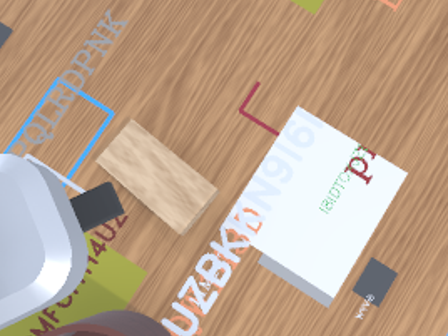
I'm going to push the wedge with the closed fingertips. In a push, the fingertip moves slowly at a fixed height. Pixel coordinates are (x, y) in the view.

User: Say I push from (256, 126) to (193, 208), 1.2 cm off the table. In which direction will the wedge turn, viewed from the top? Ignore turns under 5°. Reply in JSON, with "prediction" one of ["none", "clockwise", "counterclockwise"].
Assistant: {"prediction": "clockwise"}
